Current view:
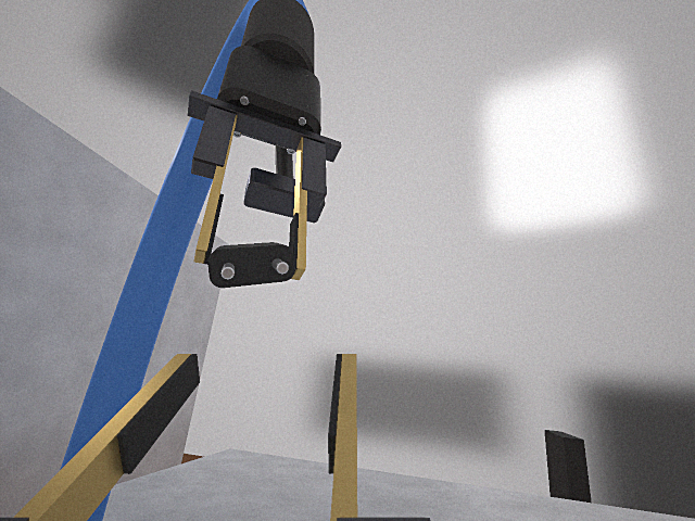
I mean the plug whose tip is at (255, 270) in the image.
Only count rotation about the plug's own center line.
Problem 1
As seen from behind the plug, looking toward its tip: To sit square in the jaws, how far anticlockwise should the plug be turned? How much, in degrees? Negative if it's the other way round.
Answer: 16
